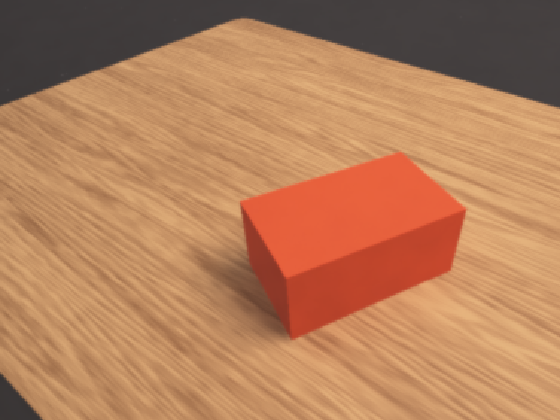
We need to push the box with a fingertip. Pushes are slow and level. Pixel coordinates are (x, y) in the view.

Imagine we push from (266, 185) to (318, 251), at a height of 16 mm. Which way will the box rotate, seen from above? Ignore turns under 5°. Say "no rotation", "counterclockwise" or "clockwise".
counterclockwise
